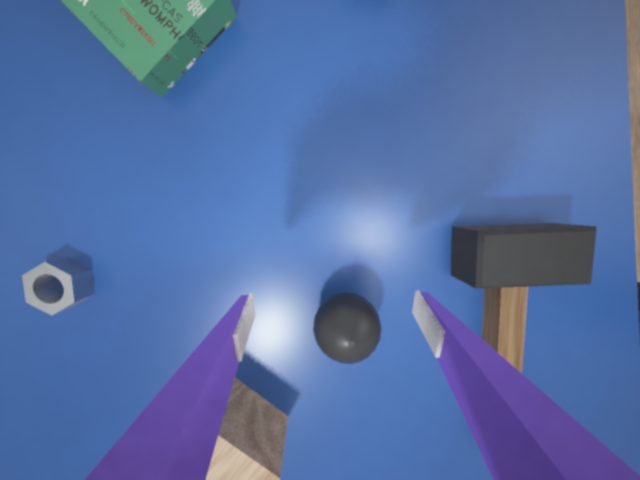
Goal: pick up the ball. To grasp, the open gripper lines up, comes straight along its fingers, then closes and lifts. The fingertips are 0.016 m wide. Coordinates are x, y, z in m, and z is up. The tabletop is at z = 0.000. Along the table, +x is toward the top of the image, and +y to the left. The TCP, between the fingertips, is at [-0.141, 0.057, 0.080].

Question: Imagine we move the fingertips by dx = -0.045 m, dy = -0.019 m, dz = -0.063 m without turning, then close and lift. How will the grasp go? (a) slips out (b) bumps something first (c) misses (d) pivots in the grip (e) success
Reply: e

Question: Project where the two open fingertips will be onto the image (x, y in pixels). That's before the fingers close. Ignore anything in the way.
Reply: [295, 327] and [406, 325]

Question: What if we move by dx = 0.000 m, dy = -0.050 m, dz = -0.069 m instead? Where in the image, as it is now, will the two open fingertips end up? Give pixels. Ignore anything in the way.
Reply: [332, 273] and [443, 271]

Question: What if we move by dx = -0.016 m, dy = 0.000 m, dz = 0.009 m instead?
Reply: [251, 337] and [417, 333]

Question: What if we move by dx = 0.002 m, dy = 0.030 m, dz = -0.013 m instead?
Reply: [210, 293] and [358, 291]

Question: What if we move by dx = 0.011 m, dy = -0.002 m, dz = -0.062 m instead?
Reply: [273, 263] and [388, 261]

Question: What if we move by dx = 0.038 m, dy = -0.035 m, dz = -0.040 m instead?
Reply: [314, 233] and [443, 231]

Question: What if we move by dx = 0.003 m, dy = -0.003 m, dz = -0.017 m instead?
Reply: [264, 290] and [408, 287]

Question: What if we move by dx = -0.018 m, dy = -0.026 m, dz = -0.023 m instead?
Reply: [300, 317] and [437, 314]

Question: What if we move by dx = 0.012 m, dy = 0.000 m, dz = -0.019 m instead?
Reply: [260, 275] and [403, 273]
